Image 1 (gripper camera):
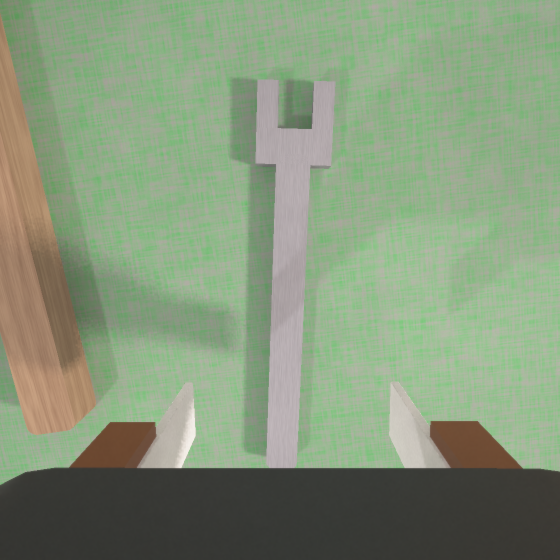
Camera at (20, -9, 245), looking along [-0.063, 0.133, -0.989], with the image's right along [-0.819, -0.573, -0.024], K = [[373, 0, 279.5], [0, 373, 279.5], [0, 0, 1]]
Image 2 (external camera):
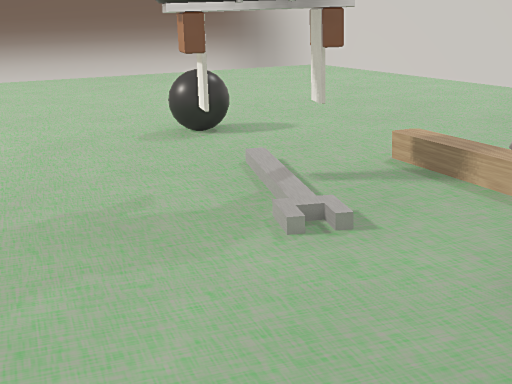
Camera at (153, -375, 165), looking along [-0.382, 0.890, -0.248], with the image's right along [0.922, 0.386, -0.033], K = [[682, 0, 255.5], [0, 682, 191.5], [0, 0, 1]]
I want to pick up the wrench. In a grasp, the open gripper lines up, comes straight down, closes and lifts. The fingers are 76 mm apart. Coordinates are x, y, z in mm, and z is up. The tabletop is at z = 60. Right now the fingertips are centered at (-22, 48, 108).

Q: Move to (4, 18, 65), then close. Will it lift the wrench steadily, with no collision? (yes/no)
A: yes

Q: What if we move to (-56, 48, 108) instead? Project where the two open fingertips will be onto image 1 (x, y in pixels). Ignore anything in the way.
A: (265, 455) and (458, 455)

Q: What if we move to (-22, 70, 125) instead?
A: (149, 479) and (363, 479)
